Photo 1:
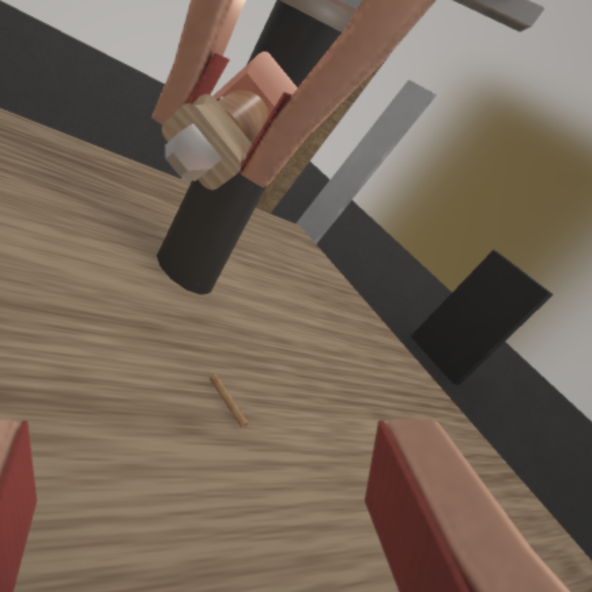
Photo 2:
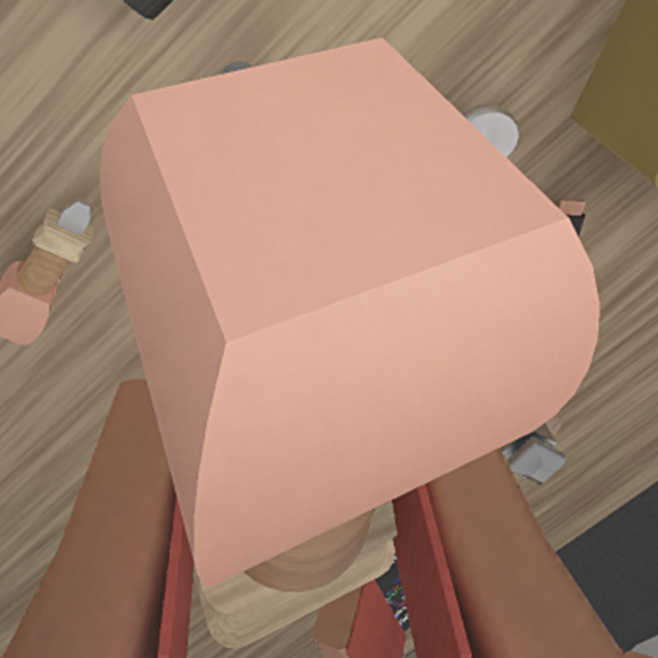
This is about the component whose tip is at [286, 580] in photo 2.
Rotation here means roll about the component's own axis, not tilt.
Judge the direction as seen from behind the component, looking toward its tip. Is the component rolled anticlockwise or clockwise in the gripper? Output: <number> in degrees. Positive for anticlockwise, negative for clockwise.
21

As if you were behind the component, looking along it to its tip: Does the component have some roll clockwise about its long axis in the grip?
No

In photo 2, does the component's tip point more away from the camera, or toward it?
Away
